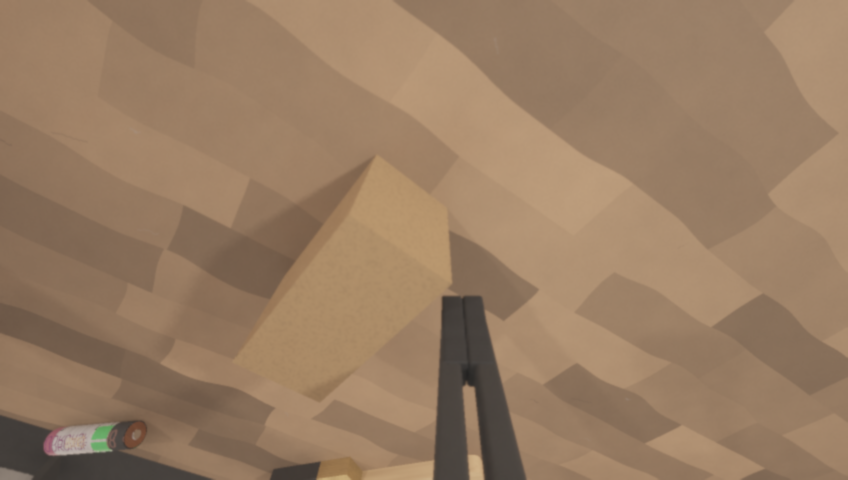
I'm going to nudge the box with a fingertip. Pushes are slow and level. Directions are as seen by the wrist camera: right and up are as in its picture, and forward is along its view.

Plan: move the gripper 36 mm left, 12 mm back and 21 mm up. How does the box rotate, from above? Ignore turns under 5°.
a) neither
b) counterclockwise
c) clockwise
b

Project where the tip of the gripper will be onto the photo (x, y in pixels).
(367, 256)

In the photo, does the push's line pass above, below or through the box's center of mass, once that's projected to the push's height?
Above it
